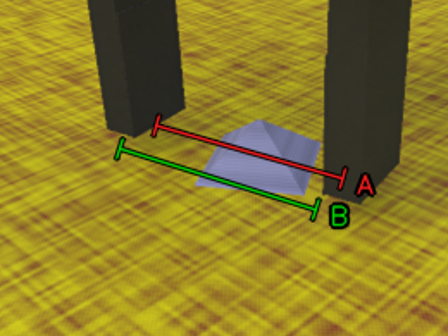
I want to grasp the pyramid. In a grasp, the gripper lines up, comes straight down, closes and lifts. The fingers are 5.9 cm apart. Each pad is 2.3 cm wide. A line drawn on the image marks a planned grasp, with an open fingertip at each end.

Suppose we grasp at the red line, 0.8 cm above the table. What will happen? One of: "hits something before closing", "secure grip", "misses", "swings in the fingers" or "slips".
slips
